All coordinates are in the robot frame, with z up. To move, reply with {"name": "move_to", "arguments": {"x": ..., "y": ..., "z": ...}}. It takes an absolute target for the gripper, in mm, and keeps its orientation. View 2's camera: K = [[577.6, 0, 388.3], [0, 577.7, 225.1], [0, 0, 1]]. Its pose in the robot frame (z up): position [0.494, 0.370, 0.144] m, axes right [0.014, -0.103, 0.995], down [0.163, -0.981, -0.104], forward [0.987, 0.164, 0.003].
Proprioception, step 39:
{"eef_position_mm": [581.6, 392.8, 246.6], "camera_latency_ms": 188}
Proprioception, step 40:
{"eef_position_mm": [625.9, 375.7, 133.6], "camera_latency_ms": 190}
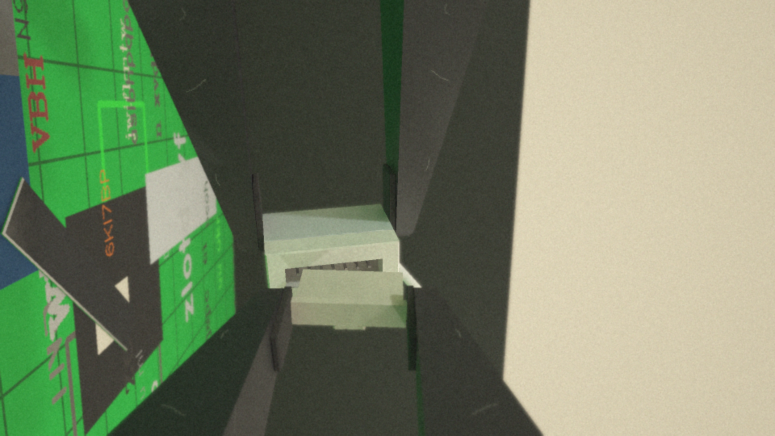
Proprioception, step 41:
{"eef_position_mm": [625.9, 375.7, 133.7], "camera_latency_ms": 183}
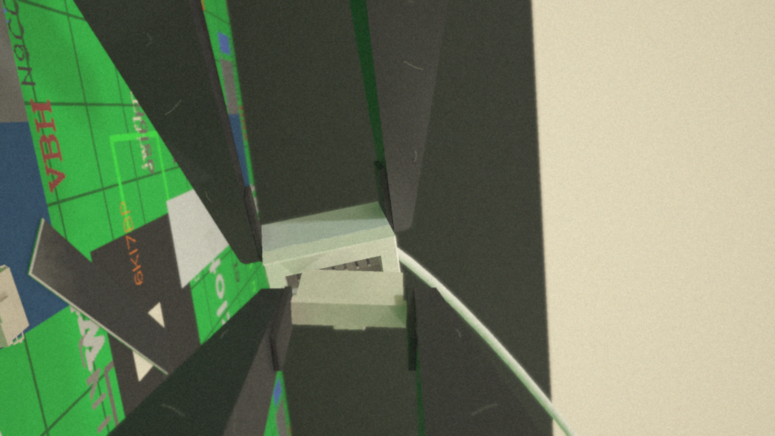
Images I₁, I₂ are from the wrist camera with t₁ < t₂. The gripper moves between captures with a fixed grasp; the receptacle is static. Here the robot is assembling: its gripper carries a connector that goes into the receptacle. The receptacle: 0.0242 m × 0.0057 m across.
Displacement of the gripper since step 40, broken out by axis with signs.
[0.0, 0.0, 0.1]

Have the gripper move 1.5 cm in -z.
{"name": "move_to", "arguments": {"x": 625.9, "y": 375.7, "z": 118.7}}
